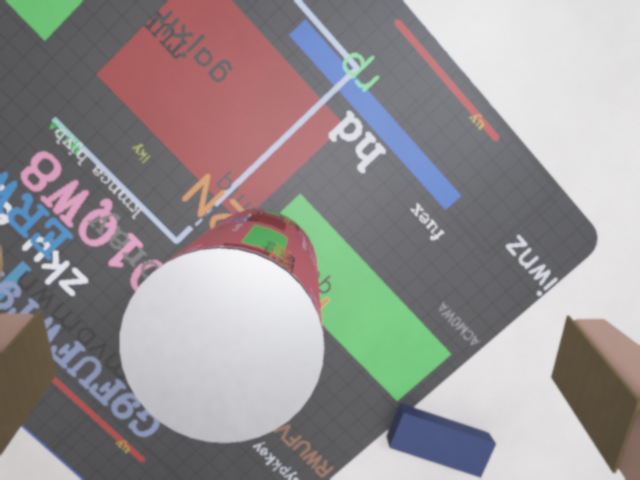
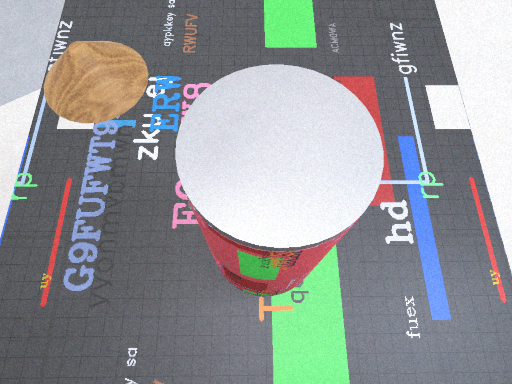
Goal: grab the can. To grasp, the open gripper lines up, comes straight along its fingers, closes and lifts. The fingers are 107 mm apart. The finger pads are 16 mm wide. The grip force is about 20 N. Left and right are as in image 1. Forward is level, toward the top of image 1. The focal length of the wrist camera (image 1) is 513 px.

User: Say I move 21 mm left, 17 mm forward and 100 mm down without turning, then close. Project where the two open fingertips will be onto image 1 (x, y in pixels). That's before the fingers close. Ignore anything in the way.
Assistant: [119, 209] and [389, 212]

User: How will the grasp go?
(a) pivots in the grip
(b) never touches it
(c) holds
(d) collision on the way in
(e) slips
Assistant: e
